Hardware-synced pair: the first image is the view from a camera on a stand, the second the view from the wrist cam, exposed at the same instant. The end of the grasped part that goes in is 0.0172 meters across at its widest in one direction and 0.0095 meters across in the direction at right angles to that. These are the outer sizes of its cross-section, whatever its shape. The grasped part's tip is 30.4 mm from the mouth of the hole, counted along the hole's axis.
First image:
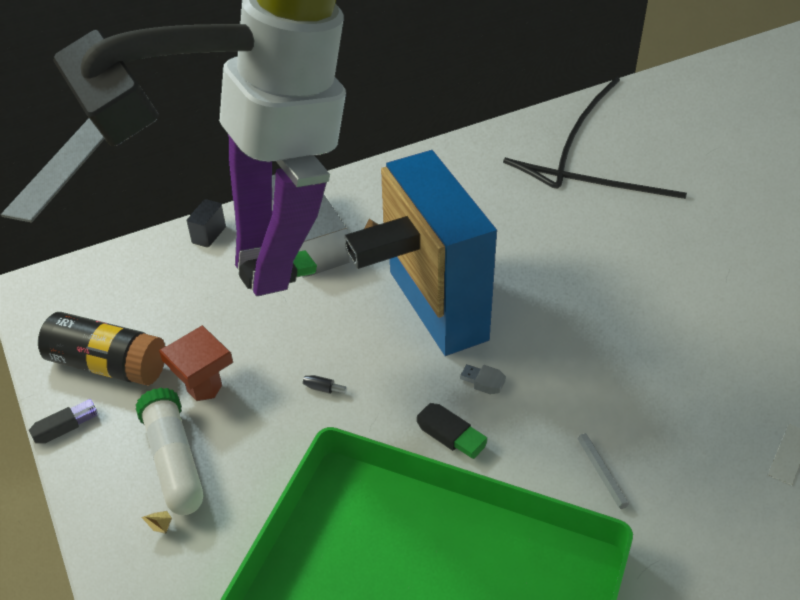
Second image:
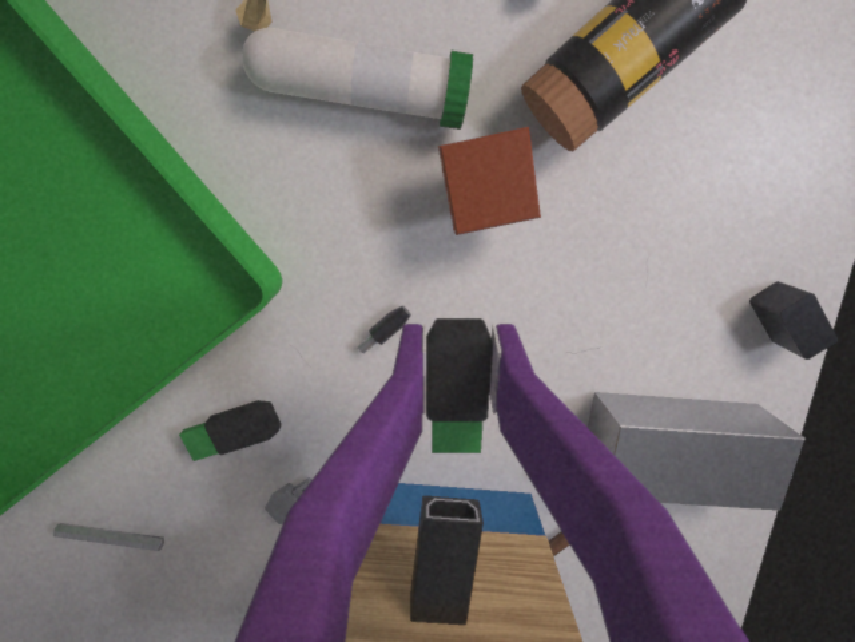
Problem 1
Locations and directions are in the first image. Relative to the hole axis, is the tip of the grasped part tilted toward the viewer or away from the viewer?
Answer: away

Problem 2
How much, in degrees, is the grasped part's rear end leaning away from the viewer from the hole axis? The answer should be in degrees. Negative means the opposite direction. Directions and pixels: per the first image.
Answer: -14

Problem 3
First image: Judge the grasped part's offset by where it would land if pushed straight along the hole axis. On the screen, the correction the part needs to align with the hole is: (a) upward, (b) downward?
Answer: (b) downward

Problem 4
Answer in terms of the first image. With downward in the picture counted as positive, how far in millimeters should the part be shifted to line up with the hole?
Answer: +1 mm

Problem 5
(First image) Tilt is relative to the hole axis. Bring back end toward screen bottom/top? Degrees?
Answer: Toward screen bottom, 5°

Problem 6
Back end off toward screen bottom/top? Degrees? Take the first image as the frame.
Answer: Toward screen top, 5°

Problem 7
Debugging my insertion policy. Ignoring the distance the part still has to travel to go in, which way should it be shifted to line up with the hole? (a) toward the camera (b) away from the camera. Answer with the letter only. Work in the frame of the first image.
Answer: b

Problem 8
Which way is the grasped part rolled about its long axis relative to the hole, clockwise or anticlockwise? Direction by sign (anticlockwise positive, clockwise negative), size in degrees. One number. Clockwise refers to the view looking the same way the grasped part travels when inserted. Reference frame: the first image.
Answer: -1
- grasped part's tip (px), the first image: (310,263)
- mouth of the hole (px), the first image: (351,251)
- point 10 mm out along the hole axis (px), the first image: (337,256)
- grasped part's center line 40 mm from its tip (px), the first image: (256,274)
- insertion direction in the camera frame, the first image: [0.91, -0.30, 0.28]
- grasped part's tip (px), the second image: (455,443)
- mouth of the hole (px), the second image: (452,509)
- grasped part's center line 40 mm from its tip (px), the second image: (458,349)
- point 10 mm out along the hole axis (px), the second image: (455,486)
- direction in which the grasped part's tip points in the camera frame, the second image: [0.00, 0.86, 0.51]
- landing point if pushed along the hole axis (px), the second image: (445,515)
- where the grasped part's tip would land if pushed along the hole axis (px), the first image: (352,250)
